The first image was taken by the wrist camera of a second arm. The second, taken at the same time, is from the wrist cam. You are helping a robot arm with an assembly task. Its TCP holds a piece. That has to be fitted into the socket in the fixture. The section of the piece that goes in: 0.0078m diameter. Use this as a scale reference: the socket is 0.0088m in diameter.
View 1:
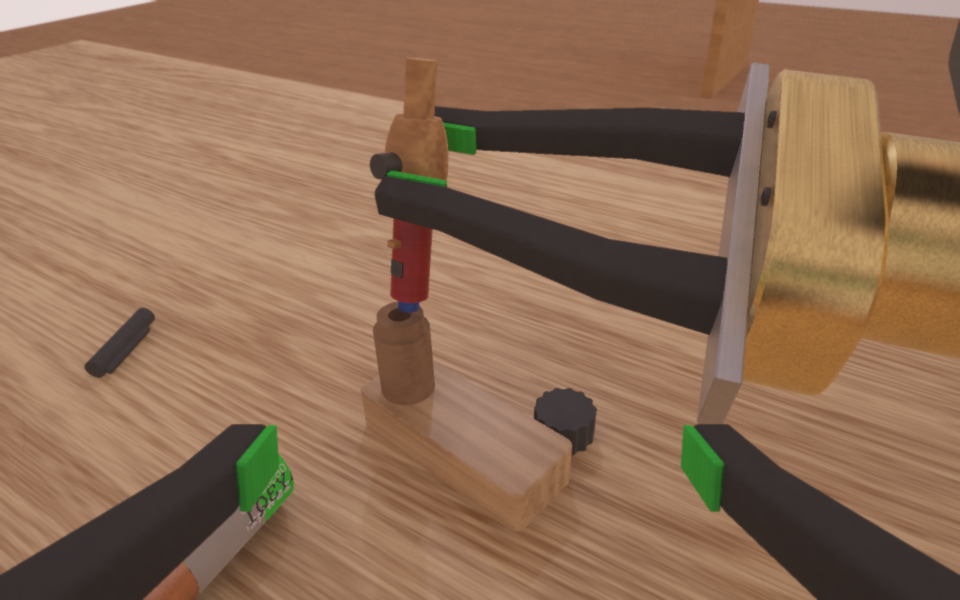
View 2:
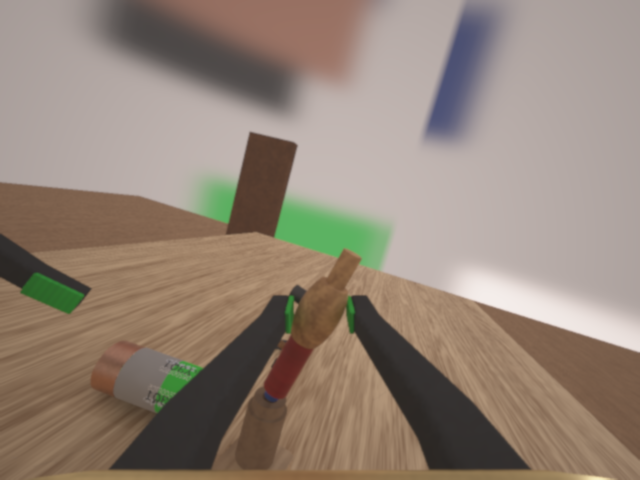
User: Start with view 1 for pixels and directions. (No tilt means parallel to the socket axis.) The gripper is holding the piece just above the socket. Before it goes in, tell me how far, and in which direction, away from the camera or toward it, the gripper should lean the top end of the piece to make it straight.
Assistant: 11 degrees, toward the camera

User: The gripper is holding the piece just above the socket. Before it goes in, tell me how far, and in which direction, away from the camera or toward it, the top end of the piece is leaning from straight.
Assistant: 11 degrees, away from the camera

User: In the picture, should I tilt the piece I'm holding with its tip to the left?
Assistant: No

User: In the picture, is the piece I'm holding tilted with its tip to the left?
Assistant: Yes

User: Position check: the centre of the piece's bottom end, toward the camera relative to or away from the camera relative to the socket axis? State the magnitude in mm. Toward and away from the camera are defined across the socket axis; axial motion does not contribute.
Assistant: Toward, 2 mm

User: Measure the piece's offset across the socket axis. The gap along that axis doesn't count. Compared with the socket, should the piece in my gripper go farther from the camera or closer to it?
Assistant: It should go farther from the camera.

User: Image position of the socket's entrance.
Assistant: (399, 314)

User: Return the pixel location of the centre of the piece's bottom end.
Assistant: (408, 308)

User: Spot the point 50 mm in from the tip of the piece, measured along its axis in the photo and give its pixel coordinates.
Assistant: (415, 172)

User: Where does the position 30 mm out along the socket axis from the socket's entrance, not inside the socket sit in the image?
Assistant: (391, 243)

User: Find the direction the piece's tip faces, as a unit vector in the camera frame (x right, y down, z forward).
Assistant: [-0.09, 0.92, 0.39]

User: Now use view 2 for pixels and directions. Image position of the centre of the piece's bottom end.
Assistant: (271, 395)

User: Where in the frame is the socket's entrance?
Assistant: (270, 396)

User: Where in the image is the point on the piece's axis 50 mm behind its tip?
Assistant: (317, 315)

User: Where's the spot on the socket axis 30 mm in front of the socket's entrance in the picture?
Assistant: (284, 345)

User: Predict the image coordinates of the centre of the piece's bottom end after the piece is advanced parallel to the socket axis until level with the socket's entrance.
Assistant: (269, 401)

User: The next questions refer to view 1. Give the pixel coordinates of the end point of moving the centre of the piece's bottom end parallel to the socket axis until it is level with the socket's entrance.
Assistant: (409, 316)

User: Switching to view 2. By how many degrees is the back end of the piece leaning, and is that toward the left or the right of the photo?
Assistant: 13°, toward the right.

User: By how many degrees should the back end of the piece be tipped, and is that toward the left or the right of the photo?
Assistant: 13°, toward the left.
